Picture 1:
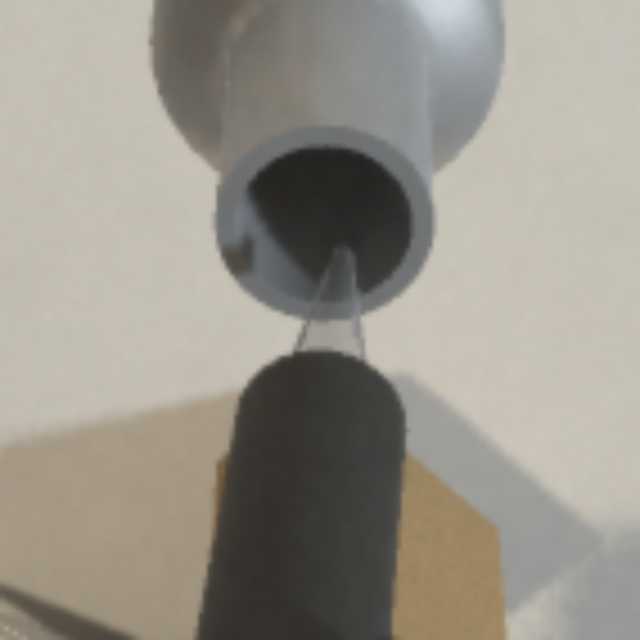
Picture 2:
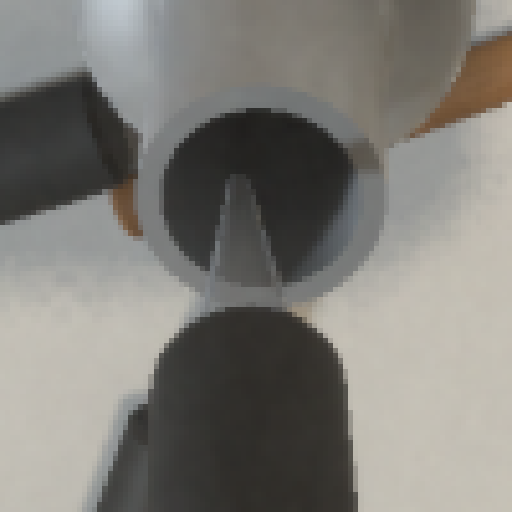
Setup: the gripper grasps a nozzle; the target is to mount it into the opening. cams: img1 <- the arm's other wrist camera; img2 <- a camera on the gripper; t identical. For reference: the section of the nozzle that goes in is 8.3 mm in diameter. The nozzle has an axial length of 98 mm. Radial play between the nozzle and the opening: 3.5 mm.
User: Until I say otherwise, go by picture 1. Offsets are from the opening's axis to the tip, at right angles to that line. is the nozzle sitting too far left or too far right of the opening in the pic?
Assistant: too far right
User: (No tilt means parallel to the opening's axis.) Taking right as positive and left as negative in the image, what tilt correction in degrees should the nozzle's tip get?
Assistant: -3.2°
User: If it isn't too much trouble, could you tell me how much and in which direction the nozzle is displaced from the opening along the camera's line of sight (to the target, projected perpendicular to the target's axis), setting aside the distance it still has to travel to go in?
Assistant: 2.0 mm away from the camera
